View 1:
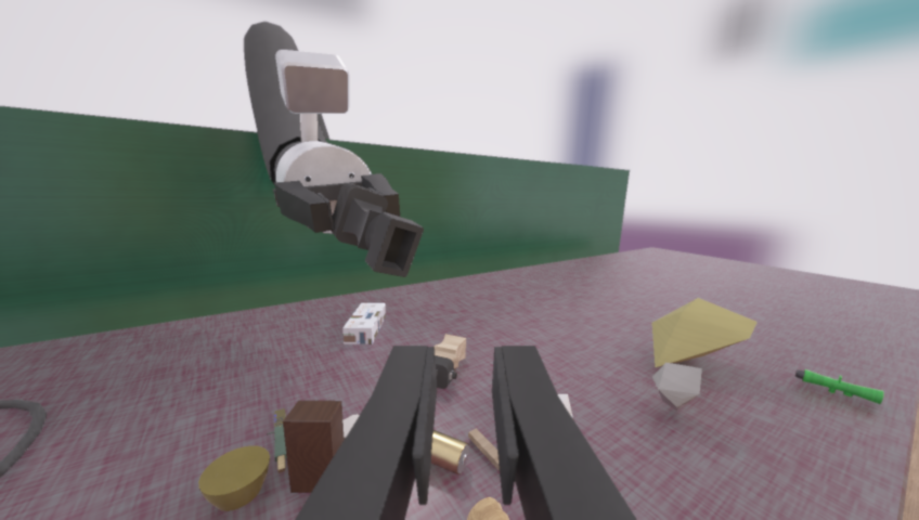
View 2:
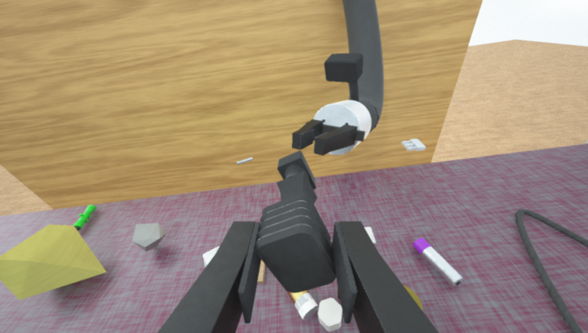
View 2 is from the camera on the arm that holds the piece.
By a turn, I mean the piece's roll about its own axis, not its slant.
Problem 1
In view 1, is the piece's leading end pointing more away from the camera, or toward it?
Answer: Toward

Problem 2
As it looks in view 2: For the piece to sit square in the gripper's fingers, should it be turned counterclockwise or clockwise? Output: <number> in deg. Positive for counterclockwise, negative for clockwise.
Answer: -25

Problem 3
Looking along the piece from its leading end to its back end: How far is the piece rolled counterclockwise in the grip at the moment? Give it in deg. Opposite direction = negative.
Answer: -25
